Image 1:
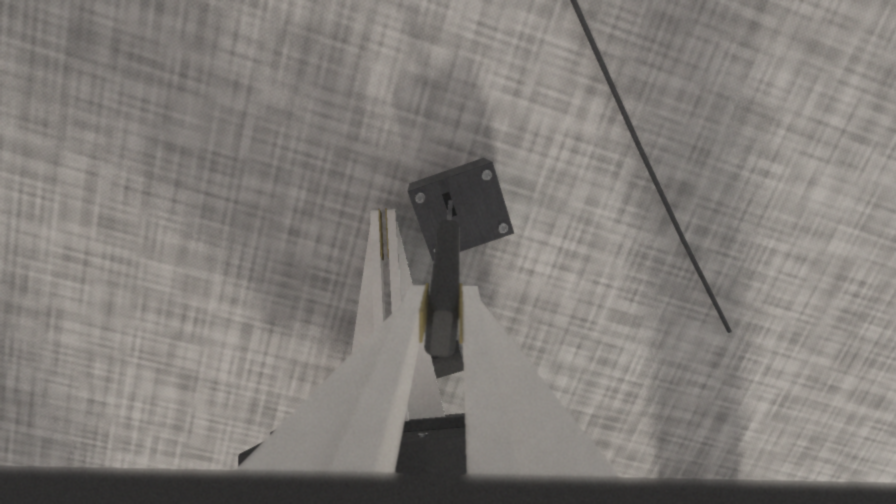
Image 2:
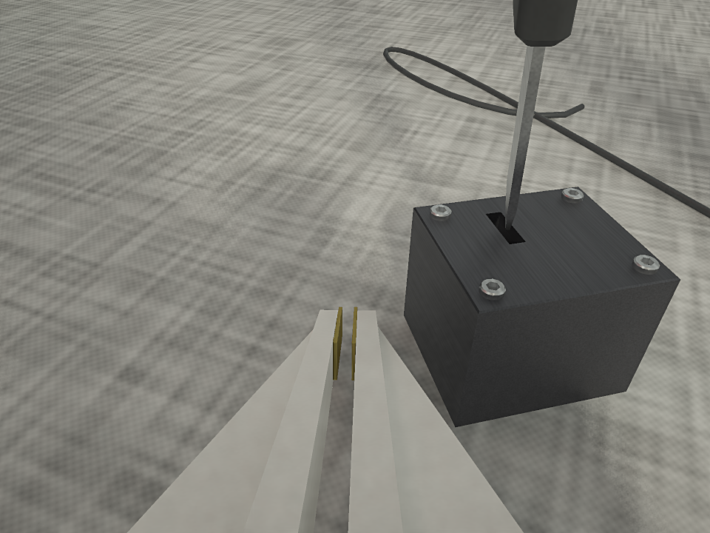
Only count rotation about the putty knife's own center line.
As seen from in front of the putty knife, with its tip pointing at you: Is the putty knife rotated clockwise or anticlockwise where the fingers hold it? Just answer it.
Anticlockwise

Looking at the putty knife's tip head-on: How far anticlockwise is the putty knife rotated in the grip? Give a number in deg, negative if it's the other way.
5

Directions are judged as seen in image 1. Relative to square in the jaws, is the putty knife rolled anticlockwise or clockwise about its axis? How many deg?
Clockwise, 5°
